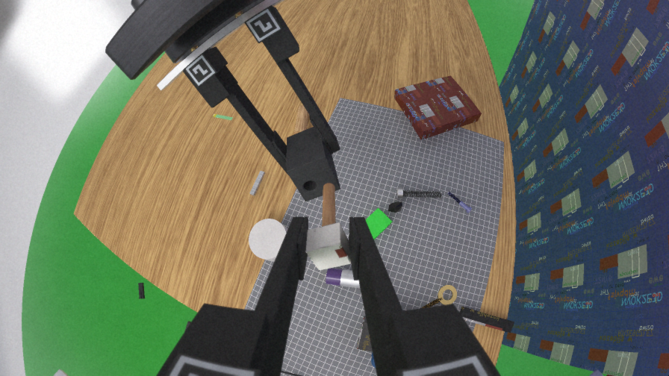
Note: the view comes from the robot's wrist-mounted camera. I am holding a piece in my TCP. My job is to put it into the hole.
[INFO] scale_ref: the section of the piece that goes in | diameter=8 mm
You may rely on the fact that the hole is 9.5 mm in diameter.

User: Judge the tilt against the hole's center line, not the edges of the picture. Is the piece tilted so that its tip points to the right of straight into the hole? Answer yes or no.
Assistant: yes

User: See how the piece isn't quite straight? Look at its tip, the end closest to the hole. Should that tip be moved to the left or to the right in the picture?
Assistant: Left

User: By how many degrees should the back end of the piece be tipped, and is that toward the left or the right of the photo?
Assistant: 7°, toward the right.

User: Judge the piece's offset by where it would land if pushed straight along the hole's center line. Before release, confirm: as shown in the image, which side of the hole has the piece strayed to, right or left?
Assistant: Right

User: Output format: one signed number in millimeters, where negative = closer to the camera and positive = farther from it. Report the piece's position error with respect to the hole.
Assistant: -5

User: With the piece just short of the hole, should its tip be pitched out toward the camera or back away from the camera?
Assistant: Out toward the camera
